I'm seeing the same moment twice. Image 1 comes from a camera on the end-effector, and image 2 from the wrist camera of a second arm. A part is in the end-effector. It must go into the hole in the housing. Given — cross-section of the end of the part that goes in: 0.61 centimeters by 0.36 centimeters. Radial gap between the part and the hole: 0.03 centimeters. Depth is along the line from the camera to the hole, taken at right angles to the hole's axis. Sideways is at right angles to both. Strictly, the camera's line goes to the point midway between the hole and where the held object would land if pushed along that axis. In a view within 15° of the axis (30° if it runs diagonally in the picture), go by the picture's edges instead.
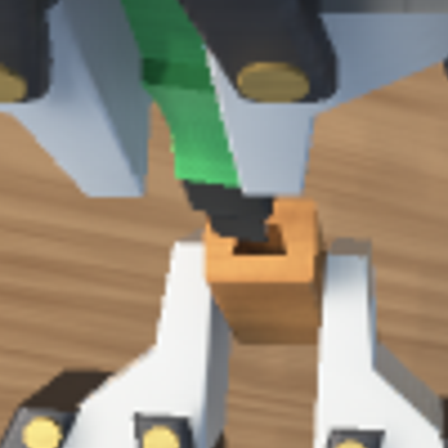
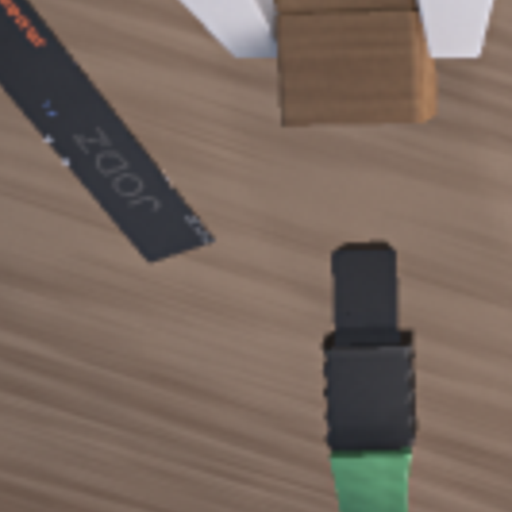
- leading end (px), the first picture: (244, 225)
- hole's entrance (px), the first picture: (259, 239)
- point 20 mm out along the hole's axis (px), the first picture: (237, 177)
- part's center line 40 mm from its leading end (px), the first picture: (188, 38)
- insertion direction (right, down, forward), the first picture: [0.01, 0.28, 0.96]
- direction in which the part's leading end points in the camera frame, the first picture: [-0.01, 0.31, 0.95]
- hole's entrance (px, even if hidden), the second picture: (362, 120)
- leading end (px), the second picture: (365, 245)
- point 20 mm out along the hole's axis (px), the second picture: (372, 321)
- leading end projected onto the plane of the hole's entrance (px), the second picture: (359, 122)
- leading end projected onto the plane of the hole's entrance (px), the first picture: (257, 259)
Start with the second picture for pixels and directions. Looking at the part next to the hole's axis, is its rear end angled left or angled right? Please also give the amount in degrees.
0 degrees
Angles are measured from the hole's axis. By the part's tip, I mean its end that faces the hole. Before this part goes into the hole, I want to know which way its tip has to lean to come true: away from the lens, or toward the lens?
Away from the lens
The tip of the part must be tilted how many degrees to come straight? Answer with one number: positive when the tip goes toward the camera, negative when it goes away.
-2°
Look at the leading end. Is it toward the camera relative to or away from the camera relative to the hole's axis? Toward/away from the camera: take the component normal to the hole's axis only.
toward
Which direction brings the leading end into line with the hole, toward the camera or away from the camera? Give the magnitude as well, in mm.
away, 2 mm
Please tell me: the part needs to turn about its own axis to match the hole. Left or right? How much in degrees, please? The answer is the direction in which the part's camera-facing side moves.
left, 9 degrees
